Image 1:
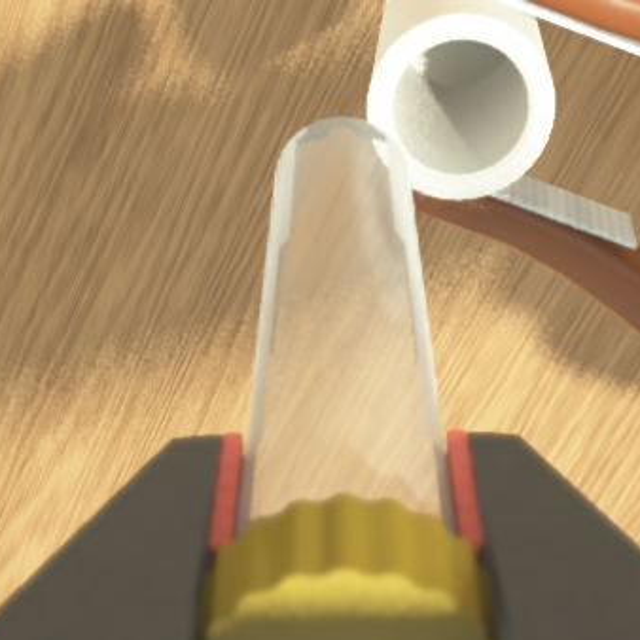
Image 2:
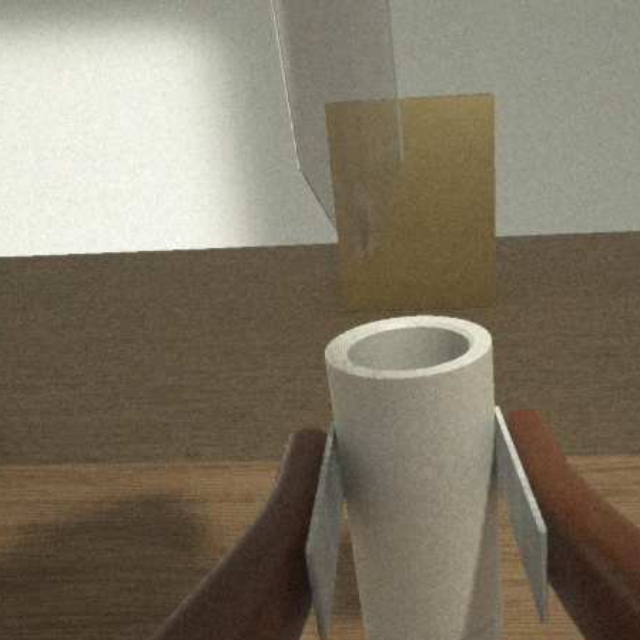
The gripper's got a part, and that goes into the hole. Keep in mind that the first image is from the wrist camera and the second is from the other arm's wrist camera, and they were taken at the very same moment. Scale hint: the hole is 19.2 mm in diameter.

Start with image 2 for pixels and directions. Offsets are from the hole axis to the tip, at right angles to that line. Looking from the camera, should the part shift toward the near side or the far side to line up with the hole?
Near side
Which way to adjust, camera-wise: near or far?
Near.
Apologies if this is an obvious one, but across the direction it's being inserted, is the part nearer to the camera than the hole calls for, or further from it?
further
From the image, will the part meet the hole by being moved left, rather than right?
No
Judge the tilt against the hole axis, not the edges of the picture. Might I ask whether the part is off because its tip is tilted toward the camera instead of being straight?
No
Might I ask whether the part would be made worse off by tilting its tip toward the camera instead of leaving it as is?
No
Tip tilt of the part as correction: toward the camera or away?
As correction, the tip should be tilted 4° toward the camera.
